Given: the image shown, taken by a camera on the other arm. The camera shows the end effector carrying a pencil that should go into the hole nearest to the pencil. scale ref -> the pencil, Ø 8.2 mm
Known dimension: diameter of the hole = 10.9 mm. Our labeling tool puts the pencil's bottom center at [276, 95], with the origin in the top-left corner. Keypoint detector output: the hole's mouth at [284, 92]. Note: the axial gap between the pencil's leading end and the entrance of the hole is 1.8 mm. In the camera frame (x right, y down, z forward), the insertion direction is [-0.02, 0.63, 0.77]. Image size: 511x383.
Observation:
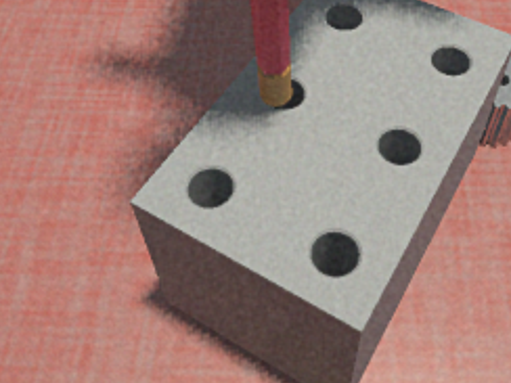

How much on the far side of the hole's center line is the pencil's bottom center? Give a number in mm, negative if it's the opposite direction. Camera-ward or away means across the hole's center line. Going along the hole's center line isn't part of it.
-2
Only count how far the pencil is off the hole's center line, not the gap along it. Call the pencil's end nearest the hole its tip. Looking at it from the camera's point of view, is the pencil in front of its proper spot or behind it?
front
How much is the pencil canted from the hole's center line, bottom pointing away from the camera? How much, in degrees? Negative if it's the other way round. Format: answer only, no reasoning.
4
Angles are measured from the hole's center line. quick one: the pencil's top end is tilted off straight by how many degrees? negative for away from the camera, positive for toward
+4°
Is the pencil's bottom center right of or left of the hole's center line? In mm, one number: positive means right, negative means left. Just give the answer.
-2
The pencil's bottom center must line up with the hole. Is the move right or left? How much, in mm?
Right, 2 mm
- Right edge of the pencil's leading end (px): [288, 95]
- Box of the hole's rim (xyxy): [263, 76, 304, 108]
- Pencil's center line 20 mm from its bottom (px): [272, 45]
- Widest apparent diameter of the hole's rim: 41 px
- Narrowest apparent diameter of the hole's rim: 32 px
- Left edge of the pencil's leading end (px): [264, 95]
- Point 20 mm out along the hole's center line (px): [283, 39]
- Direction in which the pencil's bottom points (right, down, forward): [0.00, 0.58, 0.81]
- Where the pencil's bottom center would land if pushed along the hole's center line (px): [276, 99]
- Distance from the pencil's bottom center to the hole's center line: 3 mm
